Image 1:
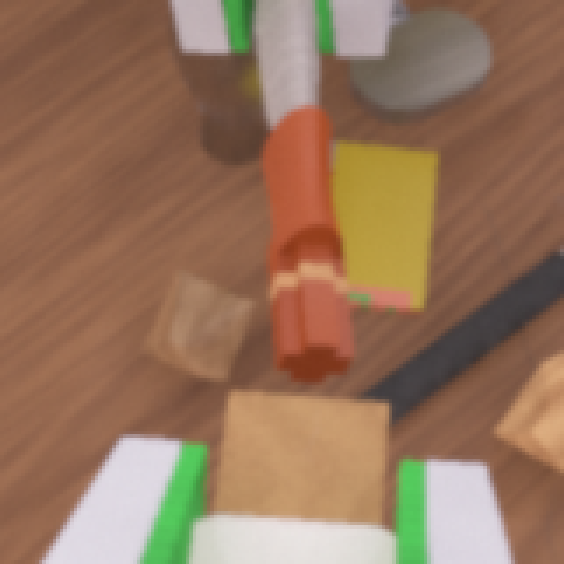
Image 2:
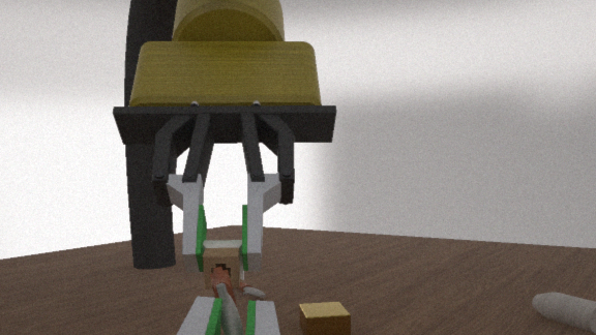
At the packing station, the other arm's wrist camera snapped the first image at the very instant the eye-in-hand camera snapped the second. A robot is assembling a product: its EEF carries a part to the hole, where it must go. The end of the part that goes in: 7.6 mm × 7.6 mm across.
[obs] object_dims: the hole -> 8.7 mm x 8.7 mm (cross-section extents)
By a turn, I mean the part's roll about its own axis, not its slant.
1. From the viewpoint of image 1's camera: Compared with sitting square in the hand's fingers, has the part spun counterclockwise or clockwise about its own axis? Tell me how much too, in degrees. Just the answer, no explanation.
Clockwise, 18°
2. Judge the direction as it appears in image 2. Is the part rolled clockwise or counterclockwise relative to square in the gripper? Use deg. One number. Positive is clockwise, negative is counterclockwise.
-18
